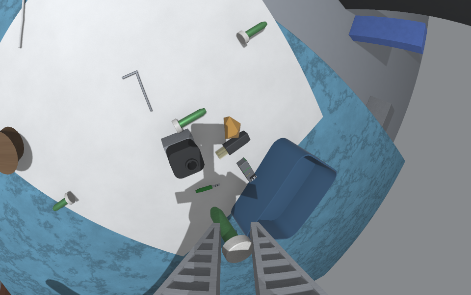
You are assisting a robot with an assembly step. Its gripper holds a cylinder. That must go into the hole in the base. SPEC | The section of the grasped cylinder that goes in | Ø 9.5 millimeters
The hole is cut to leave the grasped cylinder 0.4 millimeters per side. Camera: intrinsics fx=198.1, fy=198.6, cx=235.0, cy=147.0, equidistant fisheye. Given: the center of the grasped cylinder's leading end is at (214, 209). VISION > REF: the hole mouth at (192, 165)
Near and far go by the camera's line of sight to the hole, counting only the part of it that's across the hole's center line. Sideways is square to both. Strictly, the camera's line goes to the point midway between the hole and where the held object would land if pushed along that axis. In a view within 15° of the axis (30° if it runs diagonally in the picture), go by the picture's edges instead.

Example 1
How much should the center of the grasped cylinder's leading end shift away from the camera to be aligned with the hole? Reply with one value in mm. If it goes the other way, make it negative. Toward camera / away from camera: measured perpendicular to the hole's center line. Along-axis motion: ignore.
4.0
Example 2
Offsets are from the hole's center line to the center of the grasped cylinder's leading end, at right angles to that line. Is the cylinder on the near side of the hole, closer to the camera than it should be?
Yes
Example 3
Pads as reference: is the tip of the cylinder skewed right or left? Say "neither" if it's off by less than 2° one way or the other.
Left
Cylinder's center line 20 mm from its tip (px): (224, 227)
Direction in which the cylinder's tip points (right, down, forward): [-0.42, -0.32, 0.85]
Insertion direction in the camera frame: [-0.42, -0.32, 0.85]
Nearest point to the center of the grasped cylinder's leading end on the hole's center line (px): (219, 211)
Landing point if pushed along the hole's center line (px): (188, 164)
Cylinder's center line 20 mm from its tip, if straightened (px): (224, 227)
